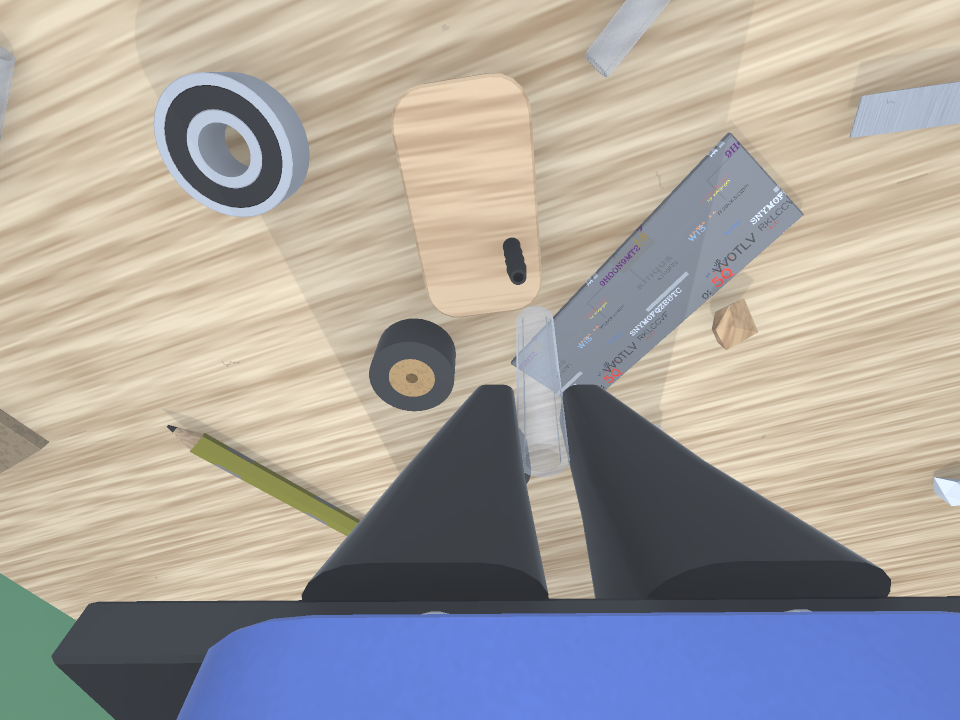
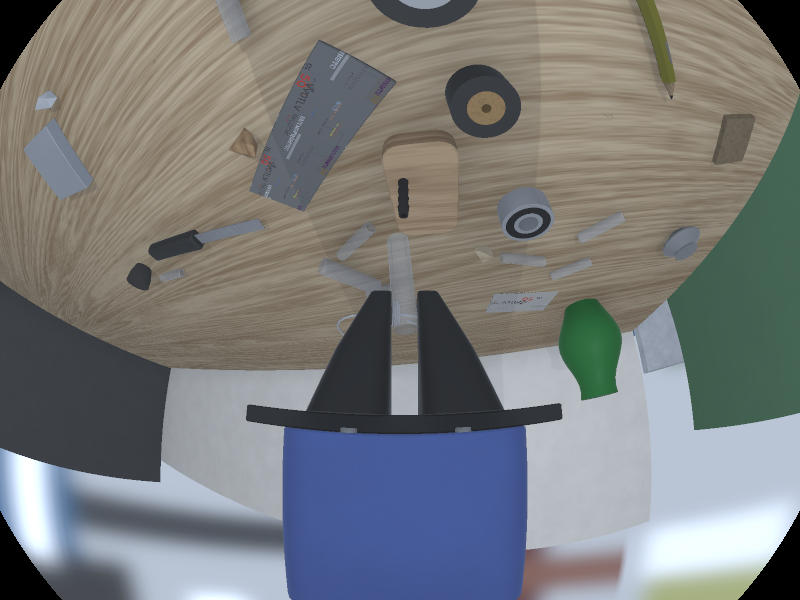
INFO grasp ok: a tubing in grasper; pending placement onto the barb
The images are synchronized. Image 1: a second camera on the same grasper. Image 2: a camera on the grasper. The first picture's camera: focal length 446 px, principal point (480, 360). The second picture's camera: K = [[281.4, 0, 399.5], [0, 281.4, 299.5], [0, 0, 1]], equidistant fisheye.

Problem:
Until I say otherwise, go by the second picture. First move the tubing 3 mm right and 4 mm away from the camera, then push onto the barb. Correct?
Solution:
No. Tilt the tubing's tail end 4 degrees left and 5 degrees away from the camera, pivoting on its leading end. Then make that move, and push it straight on.
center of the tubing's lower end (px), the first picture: (534, 321)
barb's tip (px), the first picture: (518, 277)
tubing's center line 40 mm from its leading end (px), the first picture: (541, 433)
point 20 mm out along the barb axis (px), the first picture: (524, 307)
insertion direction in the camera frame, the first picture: [-0.01, -0.55, 0.84]
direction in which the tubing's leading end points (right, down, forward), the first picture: [0.06, -0.62, 0.78]
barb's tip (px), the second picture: (403, 215)
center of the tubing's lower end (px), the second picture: (397, 239)
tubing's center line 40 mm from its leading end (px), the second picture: (404, 314)
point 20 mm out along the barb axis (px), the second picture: (403, 245)
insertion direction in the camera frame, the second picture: [0.00, -0.90, 0.44]
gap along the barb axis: 20 mm
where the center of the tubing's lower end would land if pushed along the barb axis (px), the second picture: (397, 210)
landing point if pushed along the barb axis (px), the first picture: (527, 290)
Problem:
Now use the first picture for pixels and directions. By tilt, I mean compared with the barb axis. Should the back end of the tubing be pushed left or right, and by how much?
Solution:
Right, 6°
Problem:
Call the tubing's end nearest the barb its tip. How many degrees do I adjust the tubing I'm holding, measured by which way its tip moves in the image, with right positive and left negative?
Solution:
-6°
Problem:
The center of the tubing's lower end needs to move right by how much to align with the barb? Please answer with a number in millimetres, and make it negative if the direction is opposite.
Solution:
-2
